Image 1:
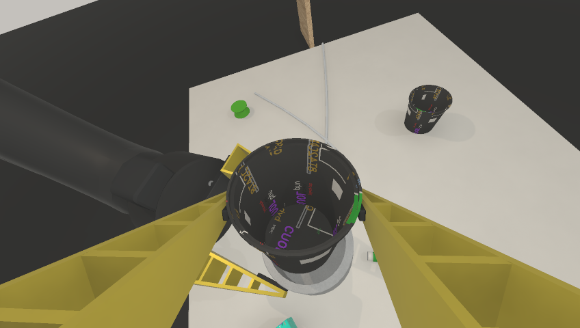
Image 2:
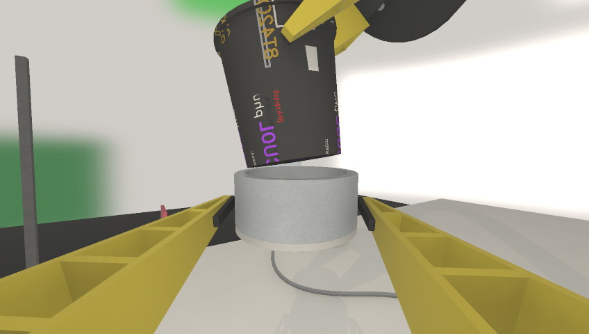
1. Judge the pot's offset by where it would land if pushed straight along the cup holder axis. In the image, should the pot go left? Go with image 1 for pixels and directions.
No
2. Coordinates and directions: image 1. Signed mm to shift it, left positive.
-3.0 mm
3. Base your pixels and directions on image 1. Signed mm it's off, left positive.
3.0 mm
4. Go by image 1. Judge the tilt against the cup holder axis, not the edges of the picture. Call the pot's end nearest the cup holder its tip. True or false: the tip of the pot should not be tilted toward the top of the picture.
False
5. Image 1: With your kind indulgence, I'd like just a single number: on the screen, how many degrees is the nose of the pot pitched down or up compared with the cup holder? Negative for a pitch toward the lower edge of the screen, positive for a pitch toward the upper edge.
-6°
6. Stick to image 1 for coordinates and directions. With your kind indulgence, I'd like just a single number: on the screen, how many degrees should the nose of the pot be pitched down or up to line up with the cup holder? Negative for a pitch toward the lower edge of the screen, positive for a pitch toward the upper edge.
+6°
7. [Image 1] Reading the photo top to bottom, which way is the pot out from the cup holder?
Toward the top
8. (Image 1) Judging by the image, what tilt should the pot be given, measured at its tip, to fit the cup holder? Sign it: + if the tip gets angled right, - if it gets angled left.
8°
